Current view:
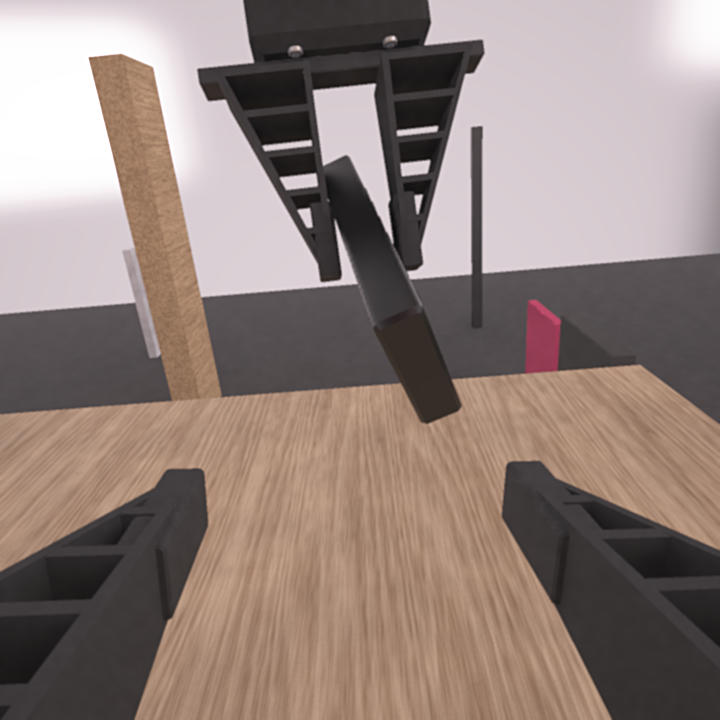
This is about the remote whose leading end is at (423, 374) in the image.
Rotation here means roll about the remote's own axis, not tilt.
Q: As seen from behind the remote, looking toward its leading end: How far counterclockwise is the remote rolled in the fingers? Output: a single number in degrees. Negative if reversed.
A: -18

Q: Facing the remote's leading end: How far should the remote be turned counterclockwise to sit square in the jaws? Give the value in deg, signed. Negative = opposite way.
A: -18

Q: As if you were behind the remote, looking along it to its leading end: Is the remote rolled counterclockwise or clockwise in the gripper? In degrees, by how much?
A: 18 degrees clockwise

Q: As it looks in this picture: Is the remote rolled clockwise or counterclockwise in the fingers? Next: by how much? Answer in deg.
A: 18 degrees counterclockwise

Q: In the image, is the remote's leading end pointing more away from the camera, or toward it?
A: toward
